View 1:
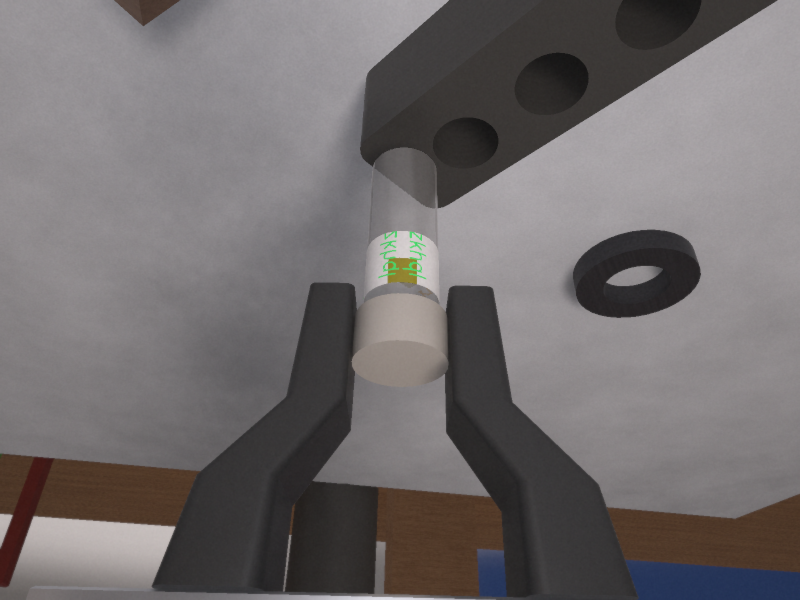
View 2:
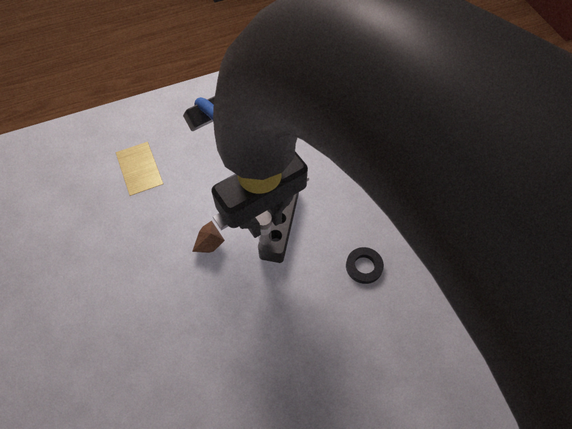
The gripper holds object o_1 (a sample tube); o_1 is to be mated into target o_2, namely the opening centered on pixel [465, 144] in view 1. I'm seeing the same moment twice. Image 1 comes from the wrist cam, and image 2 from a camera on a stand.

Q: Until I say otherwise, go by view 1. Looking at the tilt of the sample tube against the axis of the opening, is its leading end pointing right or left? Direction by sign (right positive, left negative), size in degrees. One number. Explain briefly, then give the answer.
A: Leading end at [404, 169]
50 mm back along its center line: [400, 327]
If it were straight, that would be at [400, 327]
The difference has a component of 0.0 px left
At about 4.47 px/mm, that's 0.0 / 4.47 = 0.0 mm
Its rear end leans asin(0.0 / 50) = 0° that way
Answer: 0
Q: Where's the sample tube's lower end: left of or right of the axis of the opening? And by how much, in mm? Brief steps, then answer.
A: Leading end at [404, 169], opening at [465, 144]
Gap along the axis ≈ 9.6 mm
Pushed straight in, it lands at [405, 145]
Its miss has a component of 60.4 px left
Scale that way ≈ 3.61 px/mm
Offset = 60.4 / 3.61 = 16.7 mm
Answer: 16.7 mm left
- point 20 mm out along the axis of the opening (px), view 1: [468, 196]
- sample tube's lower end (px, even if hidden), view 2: [265, 239]
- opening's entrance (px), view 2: [275, 235]
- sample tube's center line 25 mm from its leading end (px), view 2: [264, 230]
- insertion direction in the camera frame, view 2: [0.01, 0.48, 0.87]
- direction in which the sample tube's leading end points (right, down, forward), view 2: [0.01, 0.48, 0.87]
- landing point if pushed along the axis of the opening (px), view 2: [265, 242]
